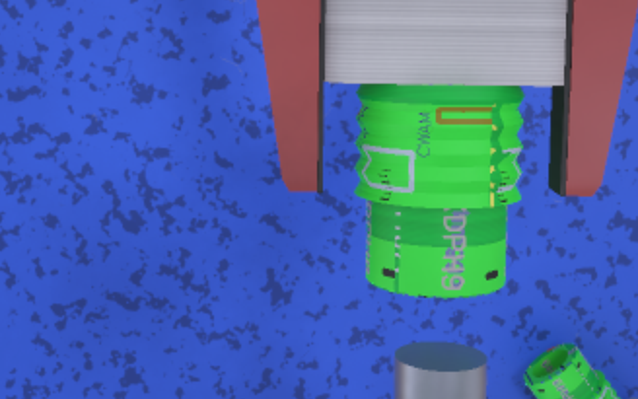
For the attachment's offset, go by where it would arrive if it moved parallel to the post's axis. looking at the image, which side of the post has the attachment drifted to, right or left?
left
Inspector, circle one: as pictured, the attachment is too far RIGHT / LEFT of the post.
Left
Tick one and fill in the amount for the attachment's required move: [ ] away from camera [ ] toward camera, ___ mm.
Toward camera, 10.5 mm
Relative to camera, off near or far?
Far
